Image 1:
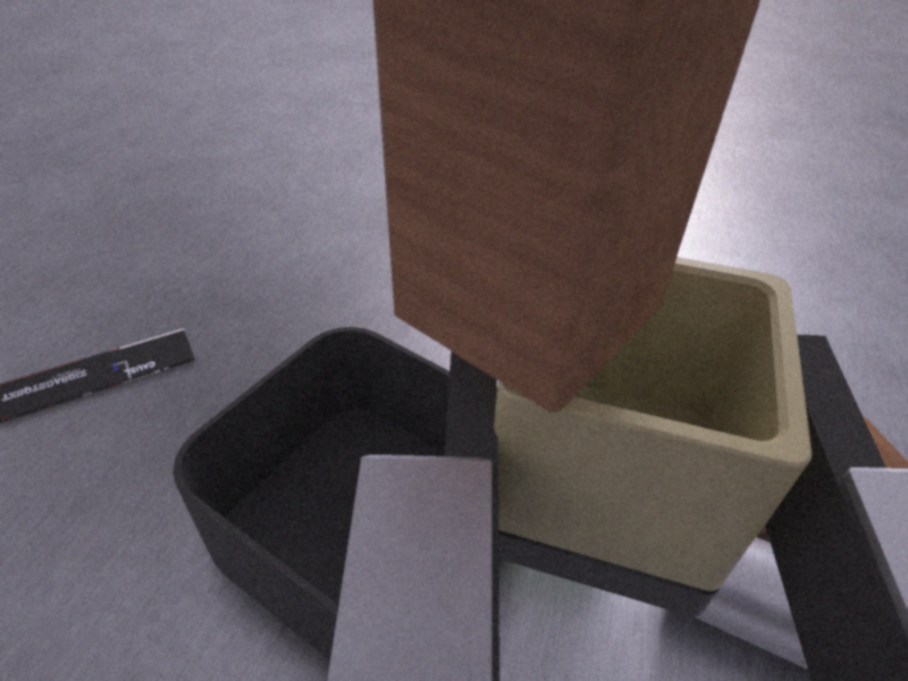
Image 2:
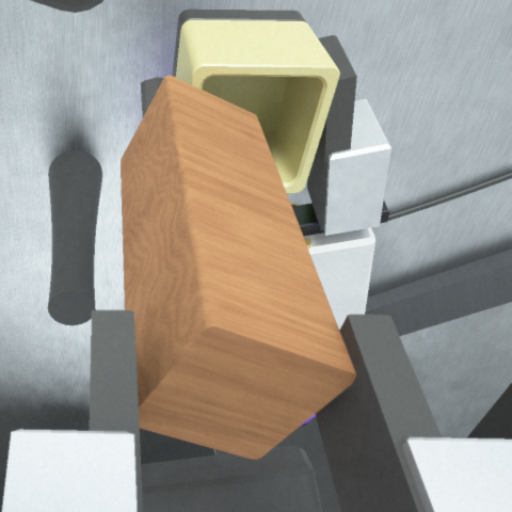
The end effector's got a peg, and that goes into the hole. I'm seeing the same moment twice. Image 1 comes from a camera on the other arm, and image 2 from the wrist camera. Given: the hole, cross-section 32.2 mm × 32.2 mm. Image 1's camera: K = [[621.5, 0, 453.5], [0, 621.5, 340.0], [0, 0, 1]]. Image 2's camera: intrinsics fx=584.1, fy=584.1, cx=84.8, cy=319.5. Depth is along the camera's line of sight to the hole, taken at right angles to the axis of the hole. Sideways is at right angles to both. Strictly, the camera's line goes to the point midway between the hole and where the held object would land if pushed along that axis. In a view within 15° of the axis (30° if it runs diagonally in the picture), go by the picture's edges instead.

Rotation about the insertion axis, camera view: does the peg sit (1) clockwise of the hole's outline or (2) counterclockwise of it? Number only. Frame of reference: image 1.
1
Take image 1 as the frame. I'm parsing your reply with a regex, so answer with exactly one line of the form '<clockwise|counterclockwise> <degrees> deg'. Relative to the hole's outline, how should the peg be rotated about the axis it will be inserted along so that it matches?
counterclockwise 23 deg
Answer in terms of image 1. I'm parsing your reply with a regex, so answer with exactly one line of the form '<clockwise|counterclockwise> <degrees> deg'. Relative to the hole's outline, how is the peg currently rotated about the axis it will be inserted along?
clockwise 23 deg
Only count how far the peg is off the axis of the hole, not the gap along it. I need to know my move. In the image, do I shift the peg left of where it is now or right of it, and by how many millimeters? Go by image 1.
Right of it, 19 mm
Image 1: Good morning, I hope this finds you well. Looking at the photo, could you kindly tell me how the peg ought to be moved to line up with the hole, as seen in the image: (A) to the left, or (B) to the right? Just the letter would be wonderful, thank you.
B
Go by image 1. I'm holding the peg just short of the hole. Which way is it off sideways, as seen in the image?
Left.
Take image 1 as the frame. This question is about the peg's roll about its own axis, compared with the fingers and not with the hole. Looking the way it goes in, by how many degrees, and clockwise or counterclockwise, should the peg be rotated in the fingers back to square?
It should be rotated 23° counterclockwise back to square.
